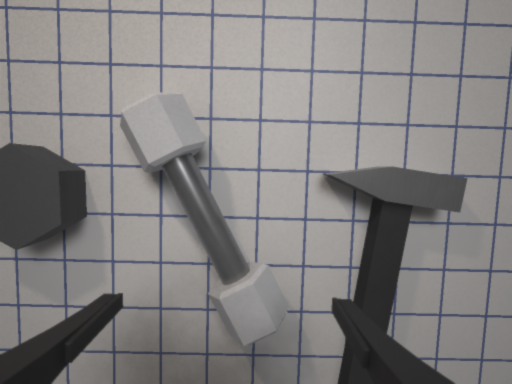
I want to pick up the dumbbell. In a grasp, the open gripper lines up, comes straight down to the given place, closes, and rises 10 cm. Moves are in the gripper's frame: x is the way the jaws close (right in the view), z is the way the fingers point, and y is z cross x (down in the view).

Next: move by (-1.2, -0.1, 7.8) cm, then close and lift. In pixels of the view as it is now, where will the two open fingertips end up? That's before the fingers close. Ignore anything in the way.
(154, 250) and (286, 253)

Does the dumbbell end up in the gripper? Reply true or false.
false

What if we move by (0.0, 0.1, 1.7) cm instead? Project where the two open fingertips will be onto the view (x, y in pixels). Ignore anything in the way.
(137, 287) and (322, 291)

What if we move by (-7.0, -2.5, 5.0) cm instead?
(45, 223) and (201, 227)

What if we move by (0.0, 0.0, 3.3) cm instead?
(149, 273) and (316, 277)

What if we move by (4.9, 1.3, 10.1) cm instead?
(239, 260) and (357, 263)

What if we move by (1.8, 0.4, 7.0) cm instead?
(193, 260) and (329, 263)

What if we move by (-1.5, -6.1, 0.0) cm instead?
(88, 167) and (305, 173)

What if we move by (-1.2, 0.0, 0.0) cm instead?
(96, 299) and (305, 303)

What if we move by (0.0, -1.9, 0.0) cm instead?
(123, 259) and (333, 264)
